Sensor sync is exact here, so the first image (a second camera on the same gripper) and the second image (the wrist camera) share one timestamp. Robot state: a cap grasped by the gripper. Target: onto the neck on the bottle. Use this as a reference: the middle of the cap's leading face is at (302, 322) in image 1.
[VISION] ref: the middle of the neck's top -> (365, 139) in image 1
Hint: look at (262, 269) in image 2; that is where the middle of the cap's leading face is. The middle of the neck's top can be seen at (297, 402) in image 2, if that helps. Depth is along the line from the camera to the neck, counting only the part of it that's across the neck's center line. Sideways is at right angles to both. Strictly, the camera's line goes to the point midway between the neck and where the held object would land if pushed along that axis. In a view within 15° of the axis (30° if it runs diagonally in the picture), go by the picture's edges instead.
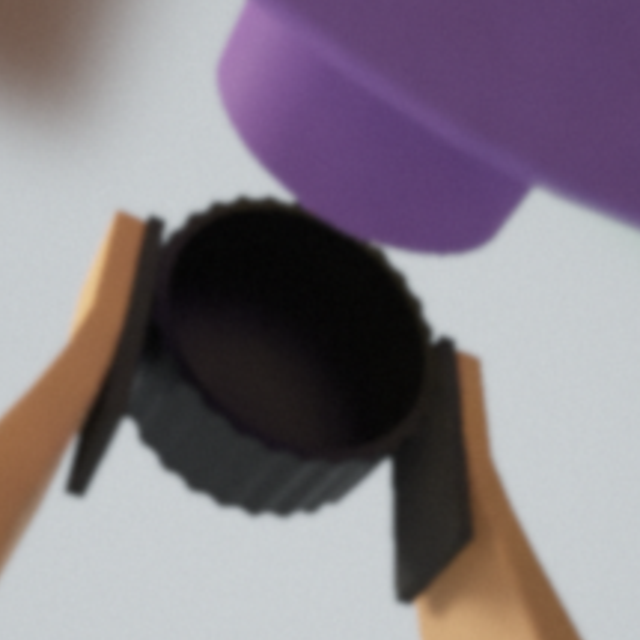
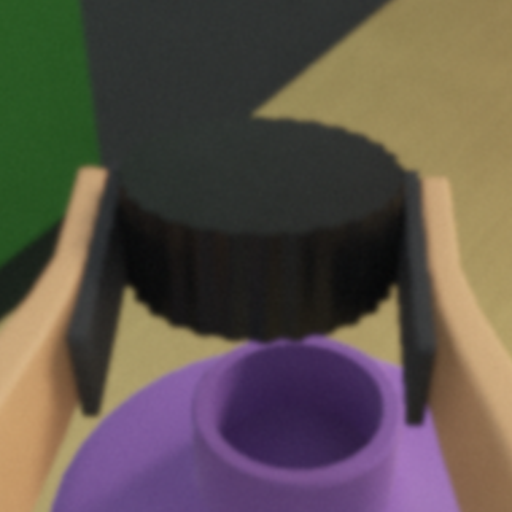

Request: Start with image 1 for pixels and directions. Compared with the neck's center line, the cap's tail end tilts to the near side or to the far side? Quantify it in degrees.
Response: 9 degrees to the far side
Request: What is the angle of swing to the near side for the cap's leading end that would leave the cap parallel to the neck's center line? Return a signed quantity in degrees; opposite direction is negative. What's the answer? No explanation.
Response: -9
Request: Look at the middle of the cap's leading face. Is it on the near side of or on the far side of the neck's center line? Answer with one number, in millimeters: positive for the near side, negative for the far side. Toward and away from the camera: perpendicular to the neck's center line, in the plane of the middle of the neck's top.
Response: -1.9
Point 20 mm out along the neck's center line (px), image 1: (276, 283)
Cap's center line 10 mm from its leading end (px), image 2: (262, 198)
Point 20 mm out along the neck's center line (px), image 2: (300, 297)
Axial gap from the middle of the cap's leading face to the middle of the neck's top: 24.1 mm
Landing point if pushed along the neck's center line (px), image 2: (262, 399)
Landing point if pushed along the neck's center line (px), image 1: (411, 157)
